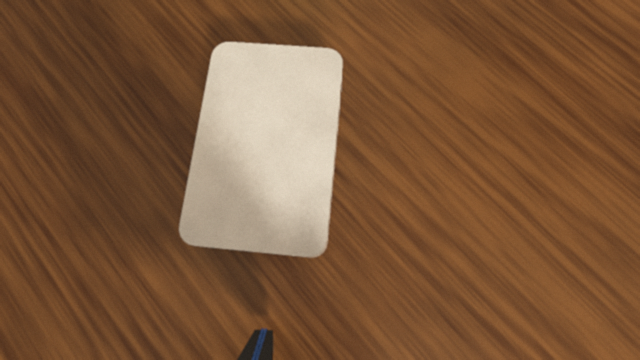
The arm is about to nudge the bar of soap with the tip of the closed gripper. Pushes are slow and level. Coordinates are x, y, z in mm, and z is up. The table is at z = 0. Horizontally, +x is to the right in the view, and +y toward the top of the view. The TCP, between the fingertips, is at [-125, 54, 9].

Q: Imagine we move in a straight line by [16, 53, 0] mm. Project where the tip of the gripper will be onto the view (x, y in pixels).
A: [308, 194]

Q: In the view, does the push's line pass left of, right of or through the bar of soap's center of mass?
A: Right of it

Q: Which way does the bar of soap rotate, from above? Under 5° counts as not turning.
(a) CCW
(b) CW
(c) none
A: a
